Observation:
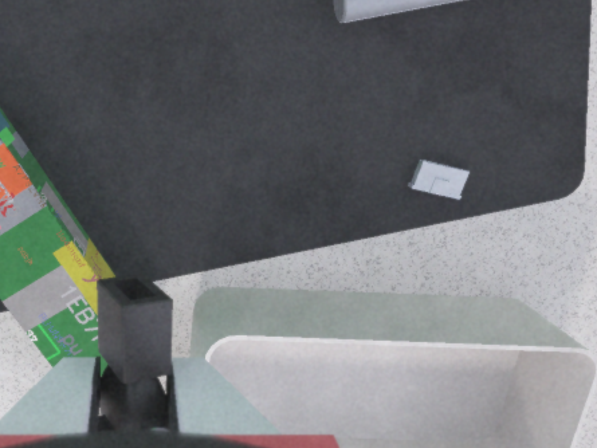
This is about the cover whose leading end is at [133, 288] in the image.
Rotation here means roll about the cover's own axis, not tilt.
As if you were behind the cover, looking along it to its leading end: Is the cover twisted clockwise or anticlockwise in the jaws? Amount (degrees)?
Clockwise, 21°
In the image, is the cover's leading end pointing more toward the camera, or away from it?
Toward
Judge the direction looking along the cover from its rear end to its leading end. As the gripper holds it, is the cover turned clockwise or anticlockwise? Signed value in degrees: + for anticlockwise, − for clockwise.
-21
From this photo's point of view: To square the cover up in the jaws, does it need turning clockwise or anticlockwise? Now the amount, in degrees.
Clockwise, 21°
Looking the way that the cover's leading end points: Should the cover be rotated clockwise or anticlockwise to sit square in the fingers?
Anticlockwise
